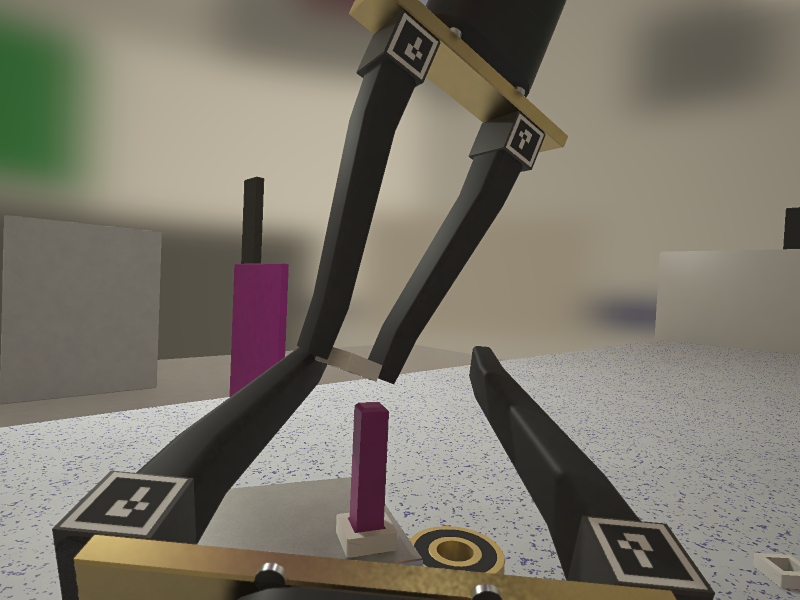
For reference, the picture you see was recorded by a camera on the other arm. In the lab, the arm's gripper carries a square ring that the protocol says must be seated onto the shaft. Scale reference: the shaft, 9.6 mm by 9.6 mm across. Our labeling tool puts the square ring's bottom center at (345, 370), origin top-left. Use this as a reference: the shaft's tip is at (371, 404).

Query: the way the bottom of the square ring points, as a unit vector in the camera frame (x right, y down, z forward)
[-0.33, 0.92, -0.19]

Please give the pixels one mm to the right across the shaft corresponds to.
2.9

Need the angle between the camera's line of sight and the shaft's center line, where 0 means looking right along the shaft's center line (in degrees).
76°

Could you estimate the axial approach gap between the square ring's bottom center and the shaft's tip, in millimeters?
9 mm

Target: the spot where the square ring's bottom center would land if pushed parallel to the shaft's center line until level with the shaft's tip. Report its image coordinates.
(344, 396)

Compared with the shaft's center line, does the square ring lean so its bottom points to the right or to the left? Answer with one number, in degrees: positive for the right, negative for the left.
-18

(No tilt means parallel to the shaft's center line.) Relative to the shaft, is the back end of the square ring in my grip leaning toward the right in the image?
Yes

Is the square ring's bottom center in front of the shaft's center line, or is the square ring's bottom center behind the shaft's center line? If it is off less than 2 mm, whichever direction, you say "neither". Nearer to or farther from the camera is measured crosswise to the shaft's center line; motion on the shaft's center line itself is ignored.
behind

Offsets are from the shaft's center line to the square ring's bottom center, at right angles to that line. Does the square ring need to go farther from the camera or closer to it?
Closer to the camera, by 10 mm.

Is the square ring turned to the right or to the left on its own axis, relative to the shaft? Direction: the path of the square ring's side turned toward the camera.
right

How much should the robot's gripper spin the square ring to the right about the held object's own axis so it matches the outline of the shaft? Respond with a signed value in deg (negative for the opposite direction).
-30

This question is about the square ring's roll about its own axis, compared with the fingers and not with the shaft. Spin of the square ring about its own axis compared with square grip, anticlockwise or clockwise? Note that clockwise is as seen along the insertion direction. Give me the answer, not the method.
anticlockwise

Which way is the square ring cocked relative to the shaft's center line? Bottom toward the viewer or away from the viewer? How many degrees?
toward, 11°

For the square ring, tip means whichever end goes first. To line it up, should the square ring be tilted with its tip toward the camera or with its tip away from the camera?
Tilt it 11° with its tip away from the camera.
